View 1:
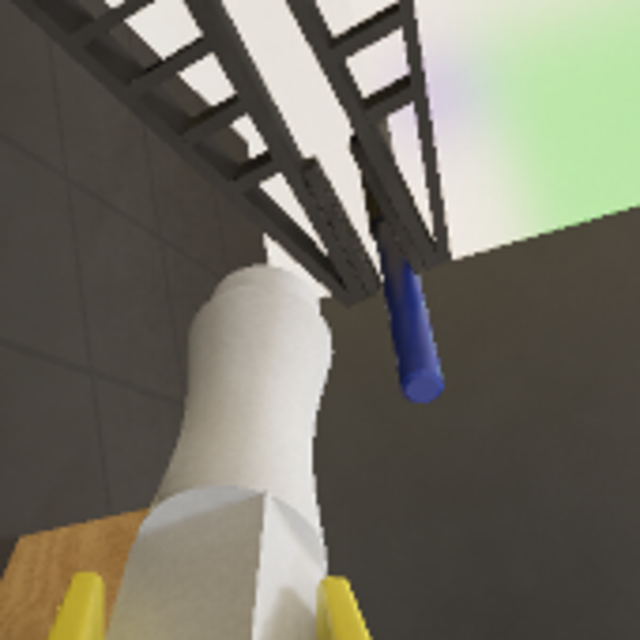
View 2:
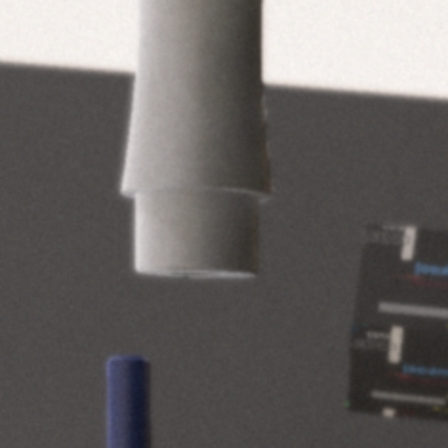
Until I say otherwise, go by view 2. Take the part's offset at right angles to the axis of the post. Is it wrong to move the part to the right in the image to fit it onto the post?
Yes
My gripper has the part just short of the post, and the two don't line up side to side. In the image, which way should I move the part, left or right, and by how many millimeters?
Left, 8.1 mm
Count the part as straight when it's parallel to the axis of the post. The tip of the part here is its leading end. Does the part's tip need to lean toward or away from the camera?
It needs to lean toward the camera.
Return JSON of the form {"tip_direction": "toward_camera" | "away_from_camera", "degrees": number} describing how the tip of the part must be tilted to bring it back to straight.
{"tip_direction": "toward_camera", "degrees": 5}
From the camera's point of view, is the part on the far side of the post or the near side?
The near side
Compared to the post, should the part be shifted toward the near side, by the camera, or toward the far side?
Toward the far side, 25.4 mm.
